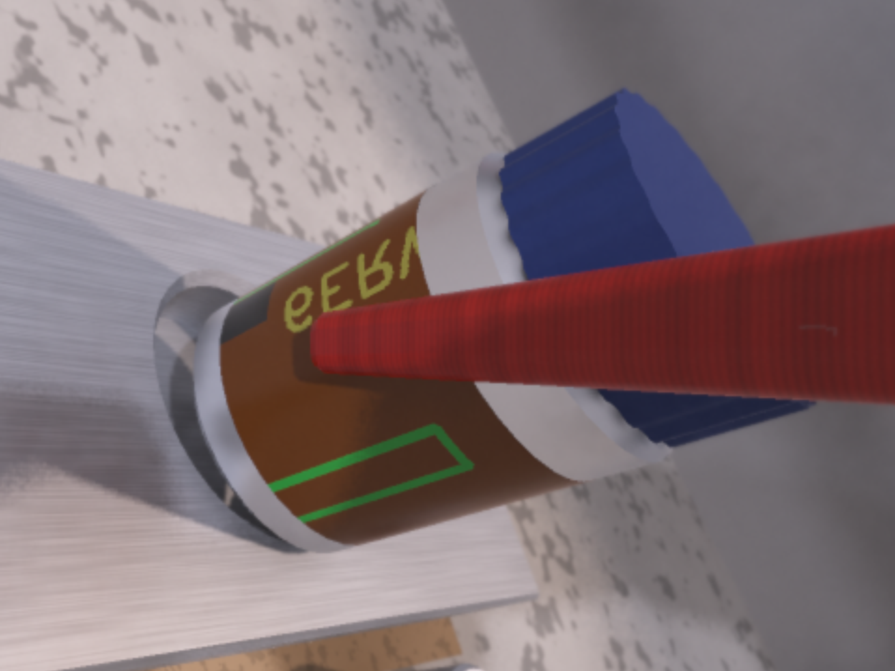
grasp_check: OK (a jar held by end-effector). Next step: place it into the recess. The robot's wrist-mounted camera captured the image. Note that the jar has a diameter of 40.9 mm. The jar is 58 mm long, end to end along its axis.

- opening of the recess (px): [260, 399]
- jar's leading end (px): [276, 427]
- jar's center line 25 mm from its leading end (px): [426, 363]
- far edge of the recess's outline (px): [322, 373]
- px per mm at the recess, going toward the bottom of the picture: 6.4
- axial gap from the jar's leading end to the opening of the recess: 1.1 mm
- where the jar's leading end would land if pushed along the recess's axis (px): [271, 429]
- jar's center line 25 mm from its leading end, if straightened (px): [426, 363]

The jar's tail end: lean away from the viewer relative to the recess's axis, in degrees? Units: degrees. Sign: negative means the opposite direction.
0

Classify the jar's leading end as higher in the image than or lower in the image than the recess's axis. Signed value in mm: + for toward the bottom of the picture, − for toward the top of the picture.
5.0

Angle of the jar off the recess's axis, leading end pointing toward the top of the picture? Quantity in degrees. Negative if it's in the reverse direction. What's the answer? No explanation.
0
